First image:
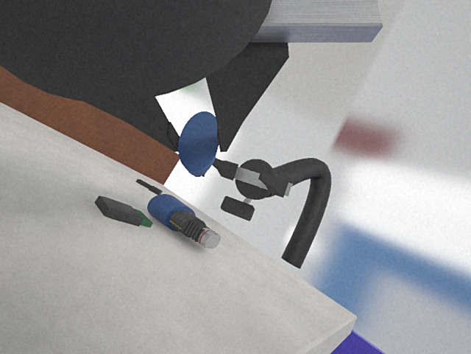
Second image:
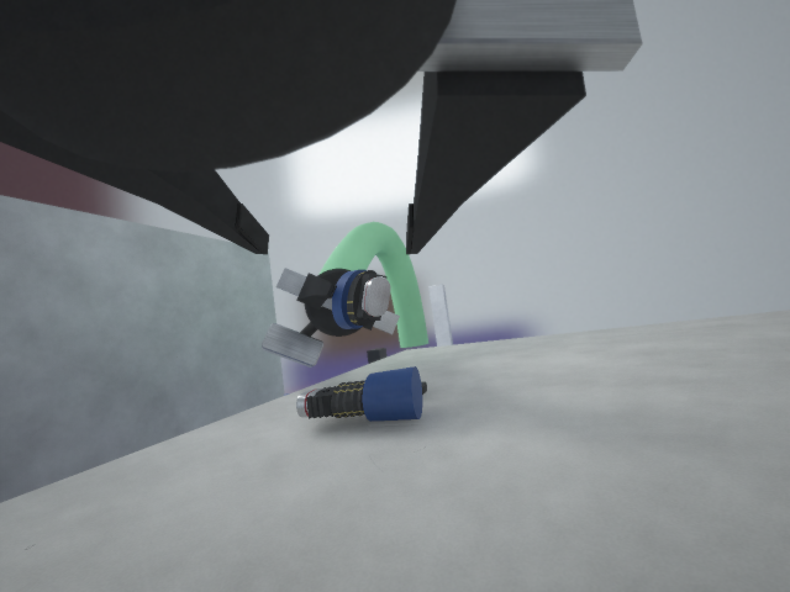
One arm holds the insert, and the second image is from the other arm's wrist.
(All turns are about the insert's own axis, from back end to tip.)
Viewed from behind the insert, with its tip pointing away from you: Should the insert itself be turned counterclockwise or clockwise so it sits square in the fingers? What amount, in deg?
counterclockwise, 14°
